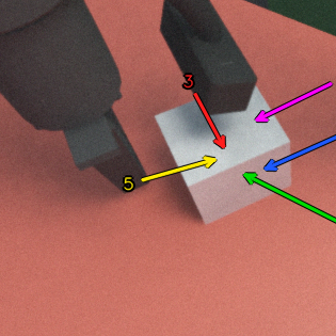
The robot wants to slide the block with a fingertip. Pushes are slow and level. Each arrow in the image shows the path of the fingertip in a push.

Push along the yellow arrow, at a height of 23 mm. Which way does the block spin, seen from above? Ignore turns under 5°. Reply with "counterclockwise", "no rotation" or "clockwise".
no rotation
